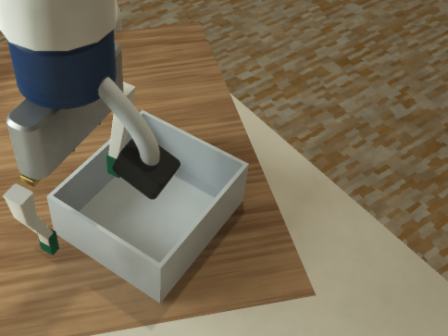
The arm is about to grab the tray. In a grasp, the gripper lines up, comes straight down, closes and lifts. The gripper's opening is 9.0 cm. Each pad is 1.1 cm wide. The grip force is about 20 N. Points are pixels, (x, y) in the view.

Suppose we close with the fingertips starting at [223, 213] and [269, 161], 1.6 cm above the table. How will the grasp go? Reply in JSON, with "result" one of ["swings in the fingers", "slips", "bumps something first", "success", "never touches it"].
{"result": "bumps something first"}
